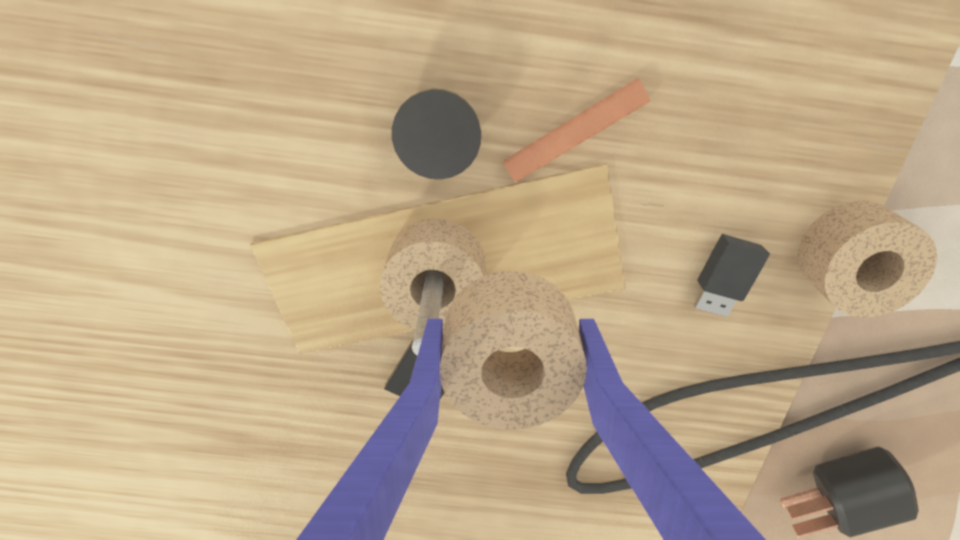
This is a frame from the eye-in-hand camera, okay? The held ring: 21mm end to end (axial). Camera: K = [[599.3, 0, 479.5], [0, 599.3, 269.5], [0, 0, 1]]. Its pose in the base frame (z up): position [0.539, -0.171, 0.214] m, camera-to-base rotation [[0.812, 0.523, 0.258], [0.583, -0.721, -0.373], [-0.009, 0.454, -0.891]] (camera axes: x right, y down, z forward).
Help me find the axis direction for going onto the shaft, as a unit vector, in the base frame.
[0.00, 0.00, -1.00]
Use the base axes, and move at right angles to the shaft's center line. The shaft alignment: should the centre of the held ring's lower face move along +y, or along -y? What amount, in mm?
23.2 mm -y
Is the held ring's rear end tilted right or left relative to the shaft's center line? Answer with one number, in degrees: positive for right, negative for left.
0
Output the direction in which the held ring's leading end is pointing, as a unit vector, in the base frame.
[0.00, 0.00, -1.00]
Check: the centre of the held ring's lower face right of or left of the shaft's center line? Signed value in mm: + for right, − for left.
25.6
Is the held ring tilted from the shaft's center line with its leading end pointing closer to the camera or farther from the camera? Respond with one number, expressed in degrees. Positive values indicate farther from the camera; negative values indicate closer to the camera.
0
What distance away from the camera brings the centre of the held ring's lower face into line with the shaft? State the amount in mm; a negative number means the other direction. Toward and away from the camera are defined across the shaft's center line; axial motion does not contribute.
11.3
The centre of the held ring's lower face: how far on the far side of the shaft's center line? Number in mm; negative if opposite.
-11.3
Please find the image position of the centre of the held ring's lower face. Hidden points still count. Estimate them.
[509, 328]
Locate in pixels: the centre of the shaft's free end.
[423, 349]
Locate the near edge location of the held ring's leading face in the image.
[515, 270]
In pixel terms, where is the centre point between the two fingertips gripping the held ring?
[510, 338]
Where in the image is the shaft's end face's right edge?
[431, 349]
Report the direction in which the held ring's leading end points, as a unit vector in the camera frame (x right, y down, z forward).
[0.01, -0.45, 0.89]
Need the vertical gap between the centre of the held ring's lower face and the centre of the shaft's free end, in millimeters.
3.4
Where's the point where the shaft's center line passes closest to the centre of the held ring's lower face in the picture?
[422, 355]
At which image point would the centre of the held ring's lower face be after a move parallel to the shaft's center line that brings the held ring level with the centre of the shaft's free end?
[509, 322]
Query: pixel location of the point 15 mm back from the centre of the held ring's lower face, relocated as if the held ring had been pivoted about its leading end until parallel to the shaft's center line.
[511, 358]
